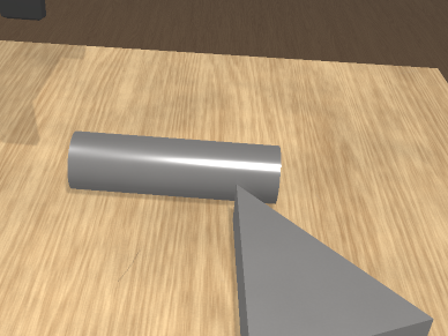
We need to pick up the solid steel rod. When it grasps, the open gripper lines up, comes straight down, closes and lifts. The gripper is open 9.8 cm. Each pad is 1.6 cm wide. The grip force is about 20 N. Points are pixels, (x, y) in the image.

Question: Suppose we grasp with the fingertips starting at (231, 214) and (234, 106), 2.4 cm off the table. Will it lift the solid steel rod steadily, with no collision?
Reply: No
